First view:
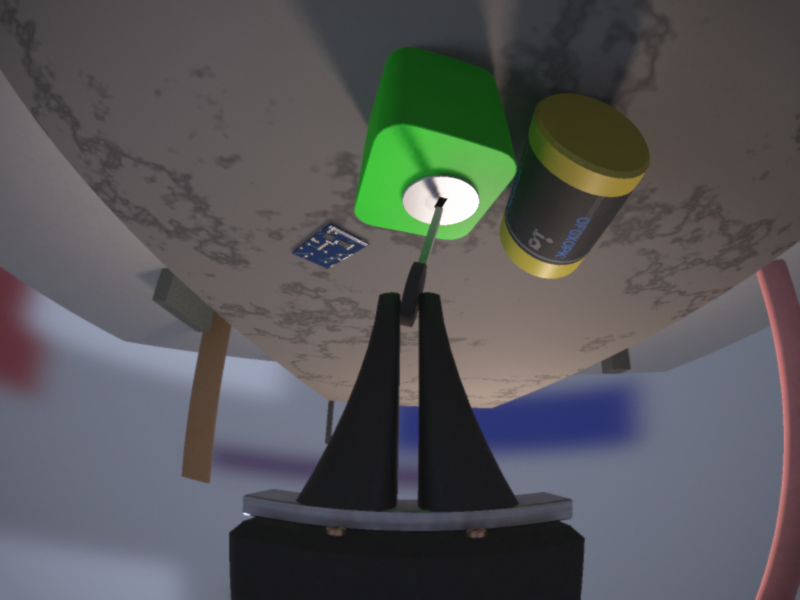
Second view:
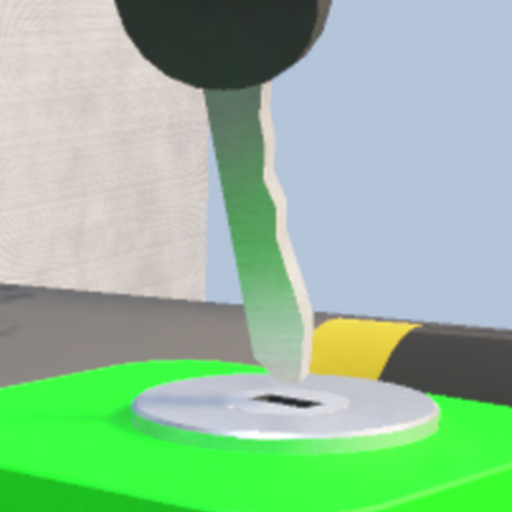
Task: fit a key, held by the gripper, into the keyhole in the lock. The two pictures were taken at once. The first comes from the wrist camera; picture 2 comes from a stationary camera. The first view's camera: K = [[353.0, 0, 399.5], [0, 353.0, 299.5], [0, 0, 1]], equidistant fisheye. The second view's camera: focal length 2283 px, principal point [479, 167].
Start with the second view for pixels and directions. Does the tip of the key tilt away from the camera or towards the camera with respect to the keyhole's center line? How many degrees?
10 deg away

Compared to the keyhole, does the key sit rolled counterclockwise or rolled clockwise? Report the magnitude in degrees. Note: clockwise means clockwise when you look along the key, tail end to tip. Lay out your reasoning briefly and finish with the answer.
Across its tip, its midline runs from [285, 379] to [304, 378]
Matched to the keyhole, that would run from [287, 377] to [302, 379]
So it's rolled about 17° counterclockwise
=> 17 deg counterclockwise
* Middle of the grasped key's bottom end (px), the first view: [439, 209]
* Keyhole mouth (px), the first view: [440, 202]
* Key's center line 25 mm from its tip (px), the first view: [425, 257]
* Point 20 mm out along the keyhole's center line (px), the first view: [441, 245]
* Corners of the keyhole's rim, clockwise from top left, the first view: [439, 196], [448, 198], [441, 209], [433, 207]
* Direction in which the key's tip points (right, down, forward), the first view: [0.28, -0.83, 0.48]
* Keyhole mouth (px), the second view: [286, 401]
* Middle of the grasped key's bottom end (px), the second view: [294, 378]
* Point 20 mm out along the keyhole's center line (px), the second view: [290, 201]
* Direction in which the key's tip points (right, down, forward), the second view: [0.15, 0.95, 0.28]
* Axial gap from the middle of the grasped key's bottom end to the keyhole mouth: 2.4 mm
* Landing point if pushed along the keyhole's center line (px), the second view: [294, 402]
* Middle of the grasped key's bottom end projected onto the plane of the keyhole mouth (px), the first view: [439, 204]
